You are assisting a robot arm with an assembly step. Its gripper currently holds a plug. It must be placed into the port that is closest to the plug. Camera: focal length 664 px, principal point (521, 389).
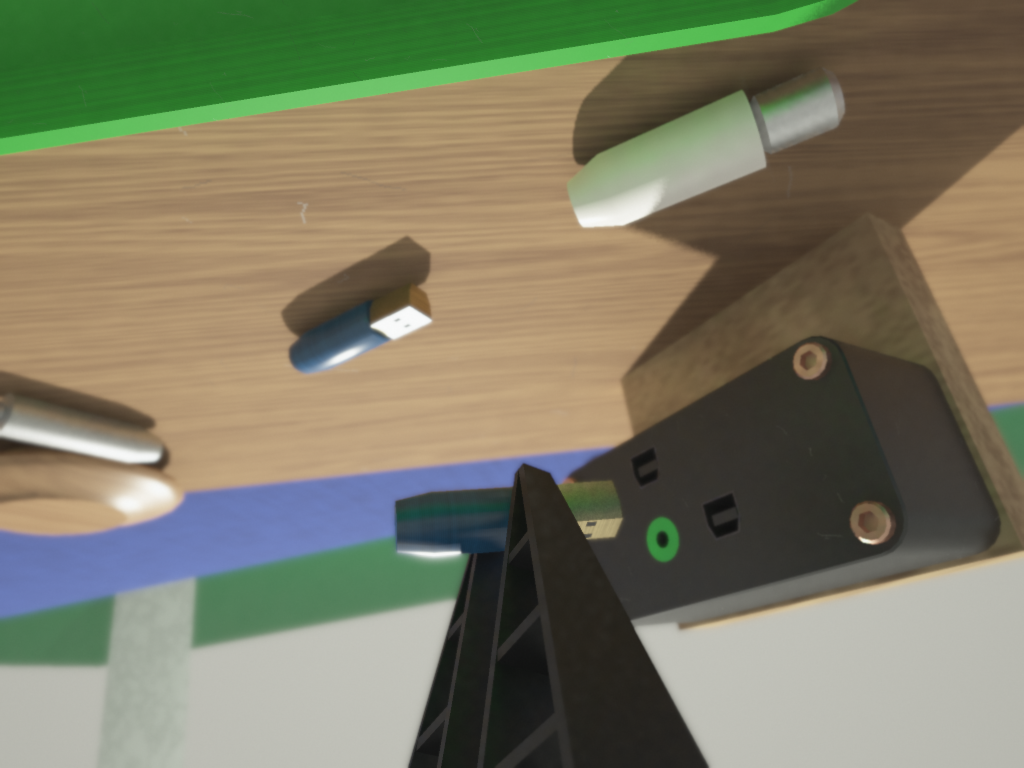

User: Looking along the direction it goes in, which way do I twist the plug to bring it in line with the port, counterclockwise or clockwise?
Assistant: Twist it 20° clockwise.

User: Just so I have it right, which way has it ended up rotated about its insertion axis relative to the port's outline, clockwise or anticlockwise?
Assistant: Anticlockwise

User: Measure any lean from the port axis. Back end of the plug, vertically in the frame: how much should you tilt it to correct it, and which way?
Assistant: 6°, up

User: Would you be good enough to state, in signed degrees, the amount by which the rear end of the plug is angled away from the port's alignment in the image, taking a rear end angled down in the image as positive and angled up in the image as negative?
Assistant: +6°

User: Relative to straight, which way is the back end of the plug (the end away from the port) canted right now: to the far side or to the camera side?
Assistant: Far side

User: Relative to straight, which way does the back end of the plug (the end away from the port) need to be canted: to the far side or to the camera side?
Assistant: Camera side

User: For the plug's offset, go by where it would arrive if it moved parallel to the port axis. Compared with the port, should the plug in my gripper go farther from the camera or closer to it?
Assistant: It should go farther from the camera.

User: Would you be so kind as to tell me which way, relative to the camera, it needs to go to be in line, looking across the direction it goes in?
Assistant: Away from the camera
